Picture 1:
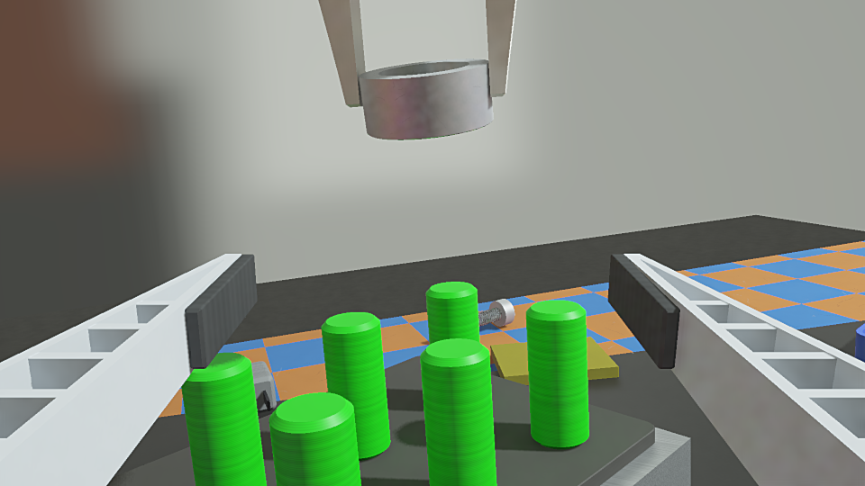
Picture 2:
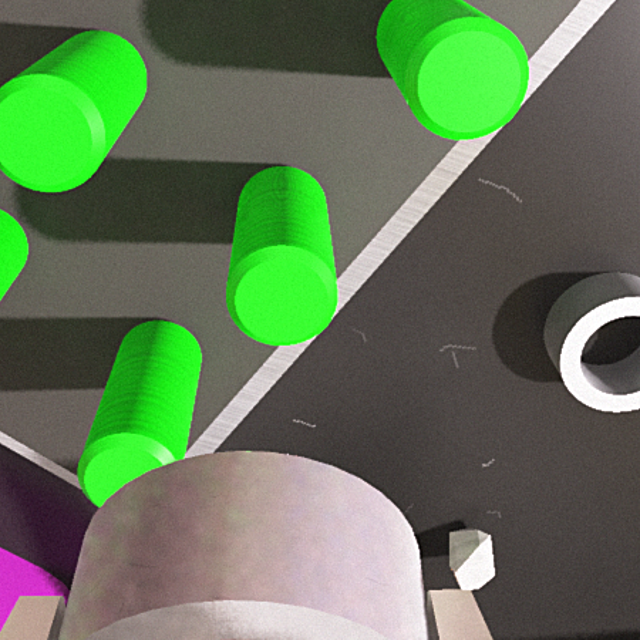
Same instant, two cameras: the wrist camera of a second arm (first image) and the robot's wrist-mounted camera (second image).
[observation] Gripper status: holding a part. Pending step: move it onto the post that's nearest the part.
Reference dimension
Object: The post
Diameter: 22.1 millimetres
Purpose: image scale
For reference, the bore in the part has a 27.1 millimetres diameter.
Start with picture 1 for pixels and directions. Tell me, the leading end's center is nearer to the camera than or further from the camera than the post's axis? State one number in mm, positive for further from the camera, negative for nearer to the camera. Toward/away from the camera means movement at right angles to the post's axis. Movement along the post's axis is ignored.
2.8

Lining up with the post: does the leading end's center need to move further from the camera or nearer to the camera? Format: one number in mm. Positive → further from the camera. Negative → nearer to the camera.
-2.8

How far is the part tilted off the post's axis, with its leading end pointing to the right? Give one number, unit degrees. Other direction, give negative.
2

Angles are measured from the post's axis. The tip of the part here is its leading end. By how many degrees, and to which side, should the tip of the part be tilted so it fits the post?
2° to the left

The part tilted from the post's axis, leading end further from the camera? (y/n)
yes

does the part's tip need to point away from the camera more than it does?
no
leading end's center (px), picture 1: (429, 125)
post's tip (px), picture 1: (454, 348)
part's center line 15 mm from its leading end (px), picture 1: (424, 74)
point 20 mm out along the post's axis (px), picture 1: (450, 287)
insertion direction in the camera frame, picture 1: [0.07, 0.98, 0.19]
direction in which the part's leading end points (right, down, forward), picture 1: [0.11, 0.93, 0.35]
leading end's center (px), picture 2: (251, 565)
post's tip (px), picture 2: (281, 301)
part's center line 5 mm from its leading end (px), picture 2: (249, 606)
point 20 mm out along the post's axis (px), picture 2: (281, 355)
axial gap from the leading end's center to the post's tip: 70.0 mm
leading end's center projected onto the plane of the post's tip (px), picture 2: (264, 290)
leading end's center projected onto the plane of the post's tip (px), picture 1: (444, 345)
